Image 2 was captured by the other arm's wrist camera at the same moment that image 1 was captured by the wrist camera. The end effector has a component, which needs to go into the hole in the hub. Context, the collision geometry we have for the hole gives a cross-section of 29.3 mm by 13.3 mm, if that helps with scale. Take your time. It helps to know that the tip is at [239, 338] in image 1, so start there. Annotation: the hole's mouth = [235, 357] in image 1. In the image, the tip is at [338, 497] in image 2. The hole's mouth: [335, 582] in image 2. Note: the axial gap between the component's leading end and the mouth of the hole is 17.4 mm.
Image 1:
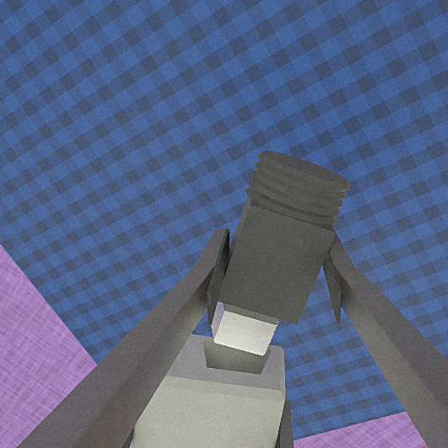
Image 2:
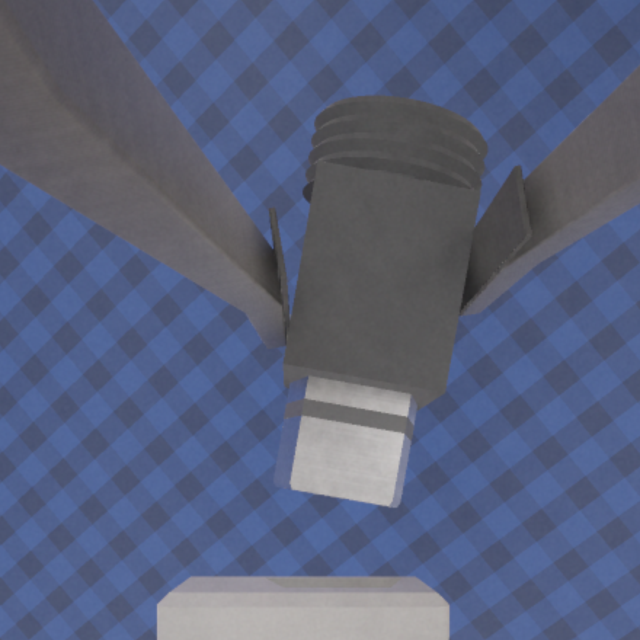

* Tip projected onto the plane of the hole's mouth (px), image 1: [232, 379]
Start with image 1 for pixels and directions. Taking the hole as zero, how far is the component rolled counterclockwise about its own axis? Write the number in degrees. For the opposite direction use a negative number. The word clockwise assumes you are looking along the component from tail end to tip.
+1
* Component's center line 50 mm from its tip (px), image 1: [286, 216]
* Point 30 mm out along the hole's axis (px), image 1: [247, 290]
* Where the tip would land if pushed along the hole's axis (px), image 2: [338, 590]
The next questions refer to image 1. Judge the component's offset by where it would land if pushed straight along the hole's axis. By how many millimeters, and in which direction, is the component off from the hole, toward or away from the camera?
10.3 mm toward the camera
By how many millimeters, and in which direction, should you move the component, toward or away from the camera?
10.3 mm away from the camera
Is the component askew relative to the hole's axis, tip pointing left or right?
Left
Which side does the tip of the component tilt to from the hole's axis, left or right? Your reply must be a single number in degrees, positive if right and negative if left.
-10
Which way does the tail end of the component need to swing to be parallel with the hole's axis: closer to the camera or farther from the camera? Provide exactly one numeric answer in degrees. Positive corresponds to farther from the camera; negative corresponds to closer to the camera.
0
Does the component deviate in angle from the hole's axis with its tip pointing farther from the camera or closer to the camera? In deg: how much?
0°
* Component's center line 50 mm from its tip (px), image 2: [384, 230]
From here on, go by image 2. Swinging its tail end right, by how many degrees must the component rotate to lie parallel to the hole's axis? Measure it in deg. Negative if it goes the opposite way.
-10
